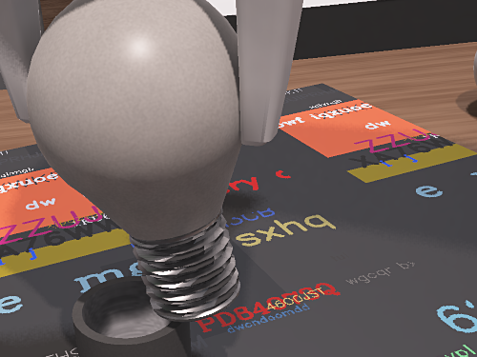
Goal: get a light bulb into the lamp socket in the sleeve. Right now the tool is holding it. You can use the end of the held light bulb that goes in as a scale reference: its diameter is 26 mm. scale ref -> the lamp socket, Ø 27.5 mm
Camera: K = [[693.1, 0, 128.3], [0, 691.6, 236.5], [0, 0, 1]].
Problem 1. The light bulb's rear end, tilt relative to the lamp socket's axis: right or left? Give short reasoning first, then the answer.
Lower end at (196, 296)
50 mm back along its center line: (148, 129)
If it were straight, that would be at (187, 125)
The difference has a component of 39.1 px left
At about 4.13 px/mm, that's 39.1 / 4.13 = 9.5 mm
Its rear end leans asin(9.5 / 50) = 11° that way, so its lower end points right
So: left
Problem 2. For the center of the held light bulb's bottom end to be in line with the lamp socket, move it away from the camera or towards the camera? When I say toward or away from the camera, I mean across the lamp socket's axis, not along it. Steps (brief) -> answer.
Lower end at (196, 296), lamp socket at (130, 307)
Gap along the axis ≈ 3.8 mm
Pushed straight in, it lands at (196, 307)
Its miss has a component of 4.8 px towards the camera
Scale that way ≈ 2.09 px/mm
Offset = 4.8 / 2.09 = 2.3 mm
So: away
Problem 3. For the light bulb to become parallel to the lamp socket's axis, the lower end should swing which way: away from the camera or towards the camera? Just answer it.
away
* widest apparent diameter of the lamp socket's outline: 97 px
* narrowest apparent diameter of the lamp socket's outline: 56 px
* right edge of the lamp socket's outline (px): (178, 304)
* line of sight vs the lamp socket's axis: 55°
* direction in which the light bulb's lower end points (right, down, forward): [0.28, 0.86, 0.43]
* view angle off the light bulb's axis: 58°
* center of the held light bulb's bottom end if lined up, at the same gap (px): (128, 296)
